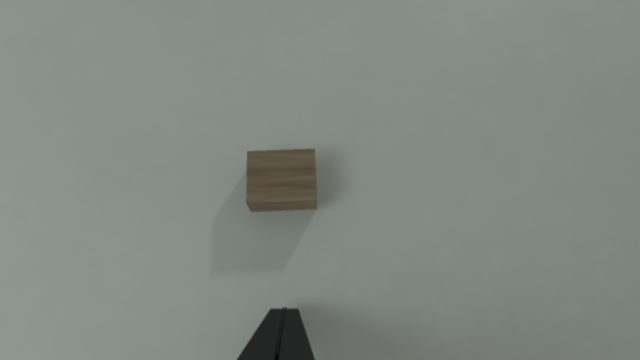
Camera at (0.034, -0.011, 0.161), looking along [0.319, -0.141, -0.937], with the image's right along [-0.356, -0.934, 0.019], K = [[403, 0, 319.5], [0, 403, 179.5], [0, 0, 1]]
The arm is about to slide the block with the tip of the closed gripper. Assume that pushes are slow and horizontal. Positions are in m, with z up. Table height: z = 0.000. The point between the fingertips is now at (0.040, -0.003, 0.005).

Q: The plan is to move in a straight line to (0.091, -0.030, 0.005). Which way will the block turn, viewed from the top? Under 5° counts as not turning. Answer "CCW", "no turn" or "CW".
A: CCW

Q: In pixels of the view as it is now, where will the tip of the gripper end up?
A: (306, 174)

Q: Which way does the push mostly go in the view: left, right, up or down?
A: up
